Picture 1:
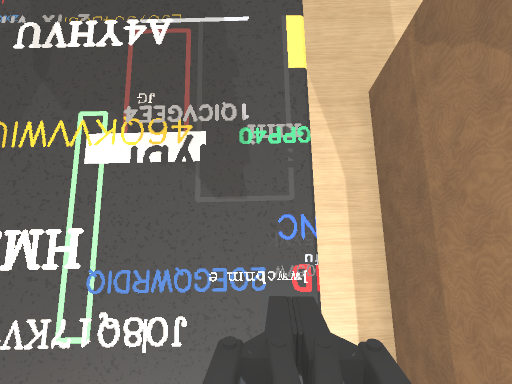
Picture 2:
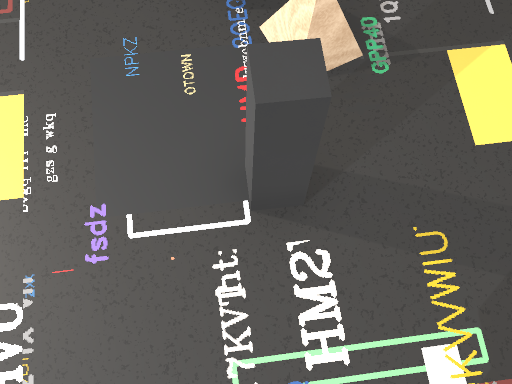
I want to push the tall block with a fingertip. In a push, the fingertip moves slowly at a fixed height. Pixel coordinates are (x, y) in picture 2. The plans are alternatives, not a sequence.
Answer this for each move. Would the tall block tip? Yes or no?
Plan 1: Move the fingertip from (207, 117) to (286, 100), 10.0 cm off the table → Yes
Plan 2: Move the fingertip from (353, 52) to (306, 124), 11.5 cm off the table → Yes
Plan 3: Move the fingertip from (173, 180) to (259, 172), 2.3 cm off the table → No
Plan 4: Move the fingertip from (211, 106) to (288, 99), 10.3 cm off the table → Yes
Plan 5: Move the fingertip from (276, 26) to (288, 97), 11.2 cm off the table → Yes
